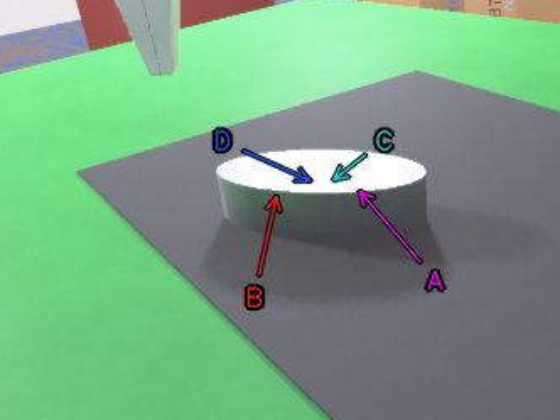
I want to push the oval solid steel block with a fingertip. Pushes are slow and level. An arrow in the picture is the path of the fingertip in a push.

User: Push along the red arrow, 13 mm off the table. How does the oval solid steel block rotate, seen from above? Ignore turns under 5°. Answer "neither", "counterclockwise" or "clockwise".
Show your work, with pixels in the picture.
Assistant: The push goes from [259, 275] to [276, 196].
In the picture, it goes mostly up.
The center of mass is at [322, 192].
The push's line passes left of the center of mass.
Pushing up, left of the center of mass, turns it clockwise.
Answer: clockwise
